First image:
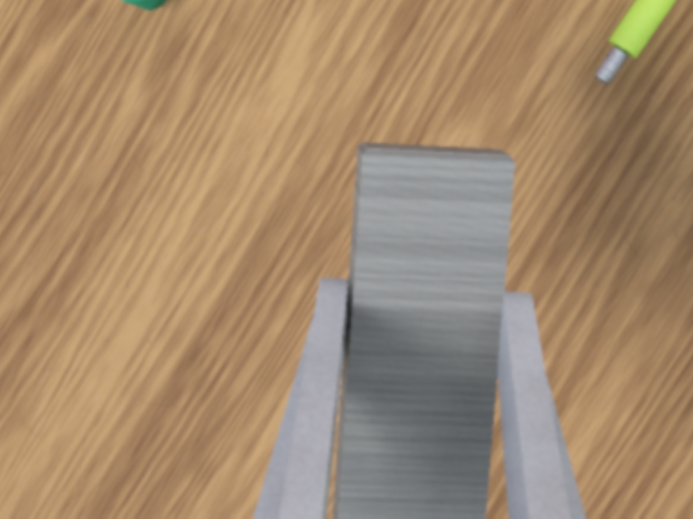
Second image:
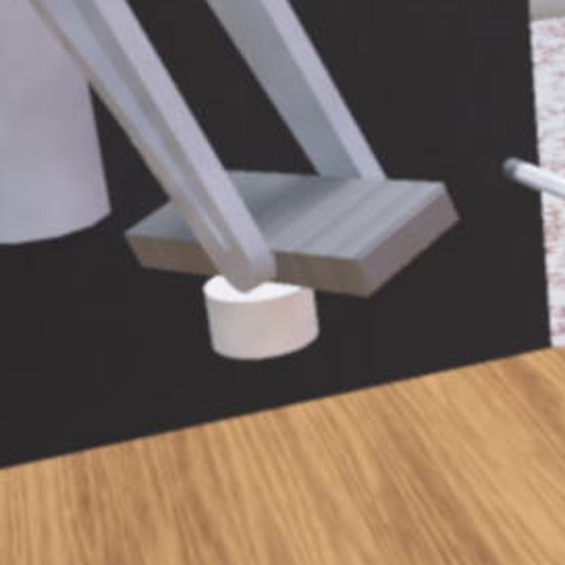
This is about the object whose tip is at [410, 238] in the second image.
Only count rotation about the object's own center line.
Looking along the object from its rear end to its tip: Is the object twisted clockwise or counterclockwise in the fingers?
Clockwise
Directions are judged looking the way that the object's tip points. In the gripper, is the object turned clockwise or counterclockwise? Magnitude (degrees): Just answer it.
Clockwise, 8.0°
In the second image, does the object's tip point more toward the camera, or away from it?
Toward
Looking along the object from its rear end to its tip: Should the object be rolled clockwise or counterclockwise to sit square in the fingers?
Counterclockwise
